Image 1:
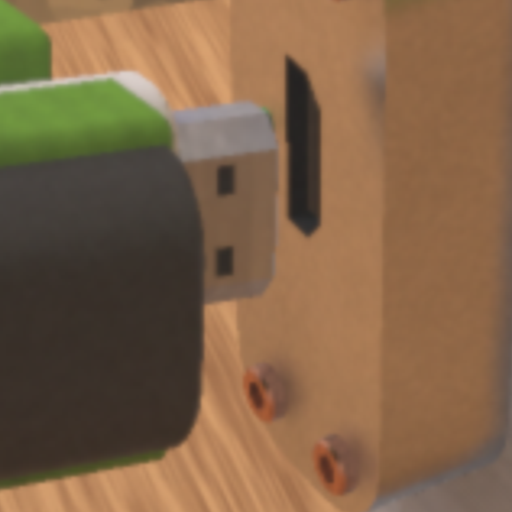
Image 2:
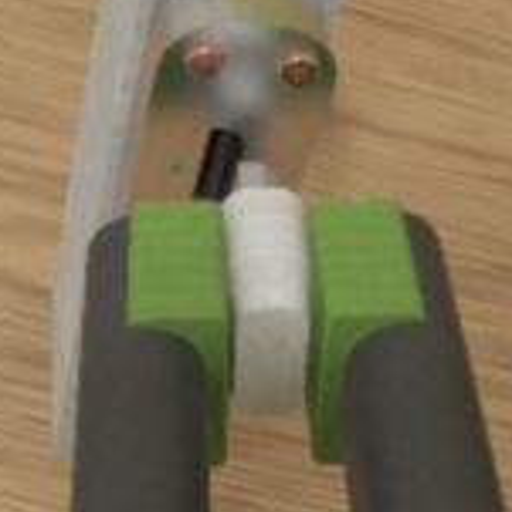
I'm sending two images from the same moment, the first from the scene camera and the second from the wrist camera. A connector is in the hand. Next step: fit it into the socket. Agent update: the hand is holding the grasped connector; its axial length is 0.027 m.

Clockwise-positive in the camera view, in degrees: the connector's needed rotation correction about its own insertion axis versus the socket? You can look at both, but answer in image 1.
10.6°

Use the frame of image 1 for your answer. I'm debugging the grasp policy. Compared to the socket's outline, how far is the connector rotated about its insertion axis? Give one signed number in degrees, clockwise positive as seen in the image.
-10.6°

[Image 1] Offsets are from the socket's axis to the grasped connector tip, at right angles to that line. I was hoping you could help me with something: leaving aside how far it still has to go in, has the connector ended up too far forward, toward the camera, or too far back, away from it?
forward

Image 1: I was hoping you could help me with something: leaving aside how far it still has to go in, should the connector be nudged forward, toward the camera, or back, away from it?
back

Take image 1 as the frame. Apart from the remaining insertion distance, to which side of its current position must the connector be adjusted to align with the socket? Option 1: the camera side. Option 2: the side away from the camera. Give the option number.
2

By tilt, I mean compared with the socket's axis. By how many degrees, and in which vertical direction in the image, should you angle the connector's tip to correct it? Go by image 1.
8.8° up

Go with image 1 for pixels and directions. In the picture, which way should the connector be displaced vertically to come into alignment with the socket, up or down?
Up
